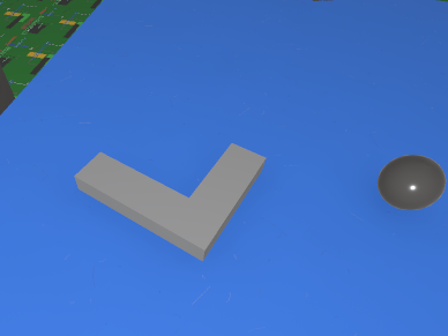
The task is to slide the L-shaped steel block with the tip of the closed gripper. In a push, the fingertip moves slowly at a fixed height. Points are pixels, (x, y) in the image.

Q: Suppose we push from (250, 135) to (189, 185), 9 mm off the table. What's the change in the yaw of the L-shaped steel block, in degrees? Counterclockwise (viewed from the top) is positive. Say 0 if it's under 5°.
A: 0
